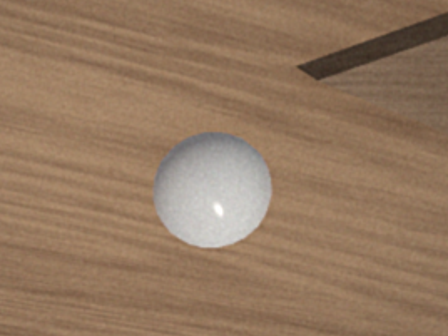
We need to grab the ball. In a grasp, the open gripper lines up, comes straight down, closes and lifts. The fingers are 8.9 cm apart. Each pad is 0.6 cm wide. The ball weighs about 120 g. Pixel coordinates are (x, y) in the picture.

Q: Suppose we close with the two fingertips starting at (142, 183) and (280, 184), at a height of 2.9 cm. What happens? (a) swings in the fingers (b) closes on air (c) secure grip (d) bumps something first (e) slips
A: c
